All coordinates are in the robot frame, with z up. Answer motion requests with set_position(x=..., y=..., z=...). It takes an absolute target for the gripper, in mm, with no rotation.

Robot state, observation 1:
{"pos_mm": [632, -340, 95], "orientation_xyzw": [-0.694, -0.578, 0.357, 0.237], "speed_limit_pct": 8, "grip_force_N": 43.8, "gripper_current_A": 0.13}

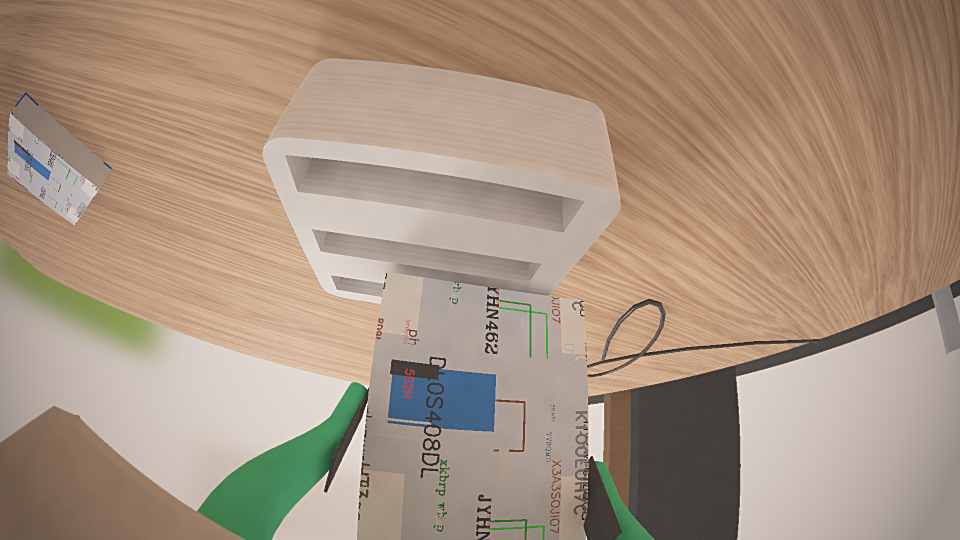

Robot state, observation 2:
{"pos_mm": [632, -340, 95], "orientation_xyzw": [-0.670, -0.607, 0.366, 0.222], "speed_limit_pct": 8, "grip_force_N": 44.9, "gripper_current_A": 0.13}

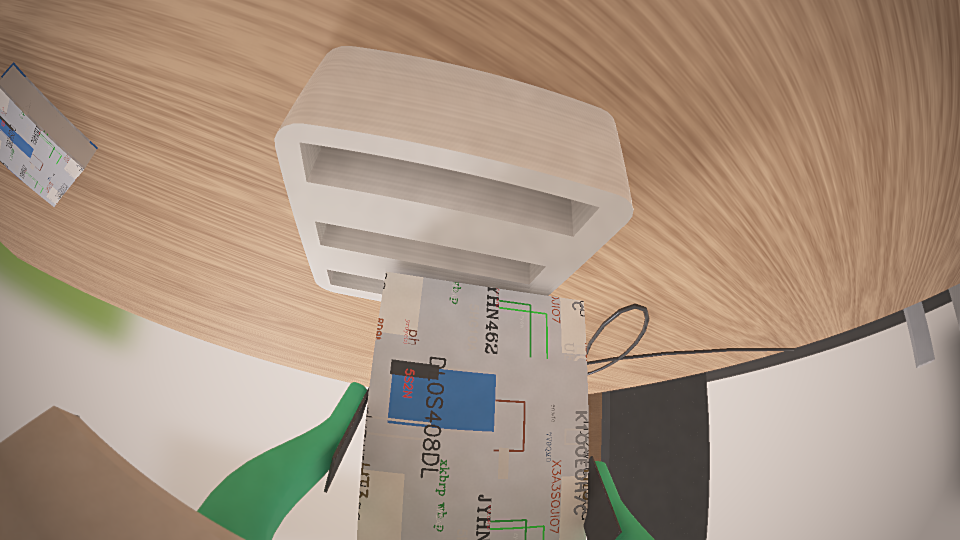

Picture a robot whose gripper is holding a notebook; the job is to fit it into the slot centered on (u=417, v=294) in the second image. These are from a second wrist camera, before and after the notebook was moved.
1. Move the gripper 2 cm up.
set_position(x=632, y=-340, z=115)

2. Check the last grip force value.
44.9 N

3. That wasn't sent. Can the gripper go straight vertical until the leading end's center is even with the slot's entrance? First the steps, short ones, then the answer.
Now at [632, -340, 95]
Move by [0, 0, -3]
x: 632 + 0 = 632
y: -340 + 0 = -340
z: 95 - 3 = 92
Answer: set_position(x=632, y=-340, z=92)
